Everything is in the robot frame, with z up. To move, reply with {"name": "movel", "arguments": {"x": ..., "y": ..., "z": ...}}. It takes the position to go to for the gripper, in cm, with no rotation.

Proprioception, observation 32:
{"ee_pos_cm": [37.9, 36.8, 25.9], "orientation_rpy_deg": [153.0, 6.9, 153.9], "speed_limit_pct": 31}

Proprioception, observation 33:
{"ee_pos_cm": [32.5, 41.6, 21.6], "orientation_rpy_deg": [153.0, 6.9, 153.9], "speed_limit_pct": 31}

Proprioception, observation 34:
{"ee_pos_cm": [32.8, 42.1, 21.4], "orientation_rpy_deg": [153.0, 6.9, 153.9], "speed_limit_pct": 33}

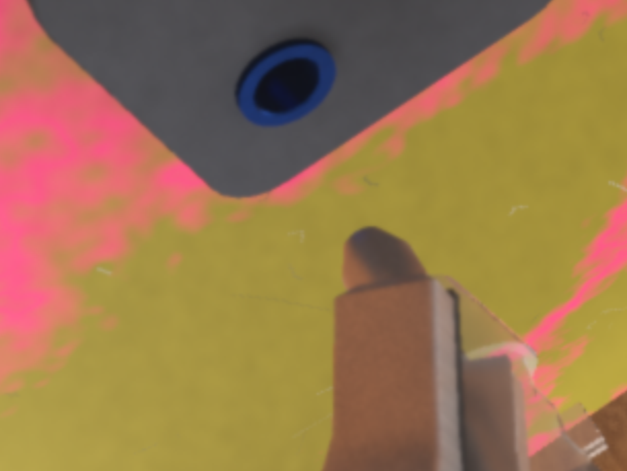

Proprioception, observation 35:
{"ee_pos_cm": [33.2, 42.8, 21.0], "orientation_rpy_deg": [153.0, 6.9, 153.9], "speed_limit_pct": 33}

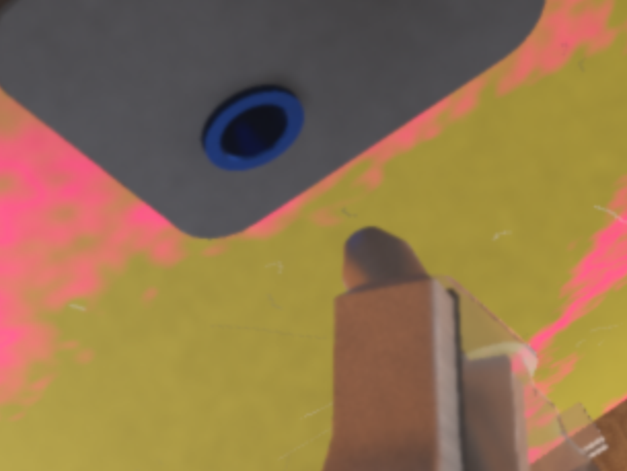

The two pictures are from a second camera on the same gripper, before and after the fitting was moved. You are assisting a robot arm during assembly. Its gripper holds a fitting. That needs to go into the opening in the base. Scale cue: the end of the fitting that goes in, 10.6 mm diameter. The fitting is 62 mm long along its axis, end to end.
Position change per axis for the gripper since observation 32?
[-4.7, 6.0, -4.9]
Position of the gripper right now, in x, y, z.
[33.2, 42.8, 21.0]
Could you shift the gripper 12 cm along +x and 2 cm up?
{"name": "movel", "arguments": {"x": 45.2, "y": 42.8, "z": 23.0}}
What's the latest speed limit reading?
33%
